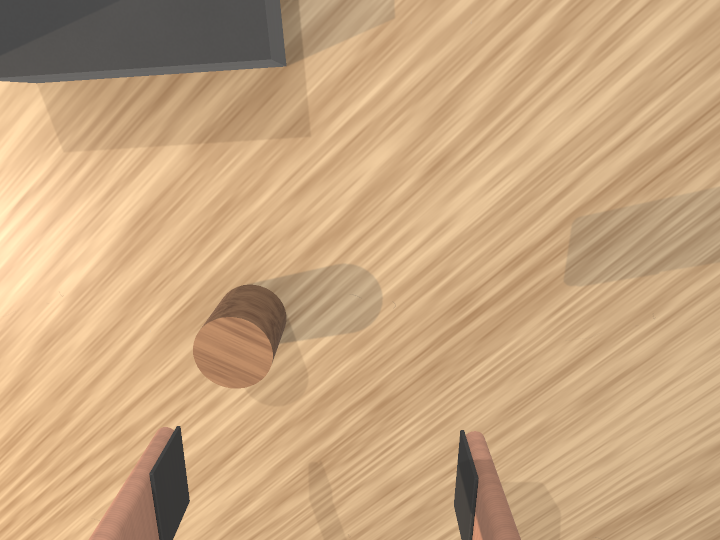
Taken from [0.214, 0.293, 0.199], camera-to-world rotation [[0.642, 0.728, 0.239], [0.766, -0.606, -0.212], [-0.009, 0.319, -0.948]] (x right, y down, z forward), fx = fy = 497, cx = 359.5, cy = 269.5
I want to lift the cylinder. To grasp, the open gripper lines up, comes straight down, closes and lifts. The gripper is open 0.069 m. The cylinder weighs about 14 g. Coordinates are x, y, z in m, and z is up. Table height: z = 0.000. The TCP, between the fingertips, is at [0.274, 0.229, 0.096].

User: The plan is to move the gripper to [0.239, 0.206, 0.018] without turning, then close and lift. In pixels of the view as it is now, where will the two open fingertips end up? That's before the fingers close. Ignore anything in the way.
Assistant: [147, 302] and [321, 304]

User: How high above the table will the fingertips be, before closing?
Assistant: 0.018 m

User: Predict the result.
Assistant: It's held firmly, and lifts cleanly.

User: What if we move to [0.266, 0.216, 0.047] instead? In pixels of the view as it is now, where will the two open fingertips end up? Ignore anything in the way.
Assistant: [191, 372] and [388, 374]
